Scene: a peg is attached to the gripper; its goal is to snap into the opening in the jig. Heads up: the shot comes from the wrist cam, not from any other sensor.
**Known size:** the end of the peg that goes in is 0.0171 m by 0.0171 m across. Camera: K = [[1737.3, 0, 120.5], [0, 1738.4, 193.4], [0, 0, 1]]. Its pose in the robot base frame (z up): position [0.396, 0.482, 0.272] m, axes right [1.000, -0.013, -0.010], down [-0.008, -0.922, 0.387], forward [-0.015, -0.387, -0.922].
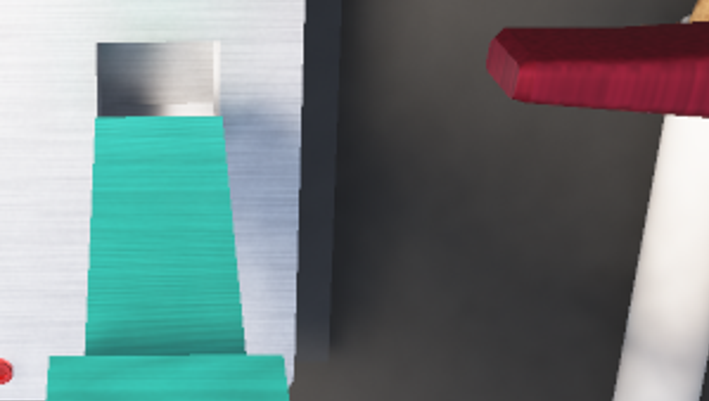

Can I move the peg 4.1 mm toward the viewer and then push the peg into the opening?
Not yet. Tilt the peg's rear end 6° toward the viewer, pivoting on its leading end. Then make that move, and push it straight in.
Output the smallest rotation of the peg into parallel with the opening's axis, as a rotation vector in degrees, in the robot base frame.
[-6, 0, 0]
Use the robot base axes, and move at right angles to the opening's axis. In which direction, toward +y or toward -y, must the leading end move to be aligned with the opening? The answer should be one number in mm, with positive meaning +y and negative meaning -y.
4.2
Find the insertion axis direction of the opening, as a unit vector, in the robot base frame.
[0.00, 0.00, -1.00]
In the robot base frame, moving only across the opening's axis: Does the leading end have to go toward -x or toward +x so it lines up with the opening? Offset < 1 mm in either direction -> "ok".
ok
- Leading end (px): [158, 172]
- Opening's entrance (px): [158, 100]
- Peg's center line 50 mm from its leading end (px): [164, 382]
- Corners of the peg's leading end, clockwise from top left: [95, 117], [222, 115], [220, 226], [97, 227]
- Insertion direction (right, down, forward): [0.01, -0.39, 0.92]
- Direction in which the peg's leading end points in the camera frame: [0.01, -0.48, 0.88]
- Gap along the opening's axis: 17.6 mm
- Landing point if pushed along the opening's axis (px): [157, 127]
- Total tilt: 6°
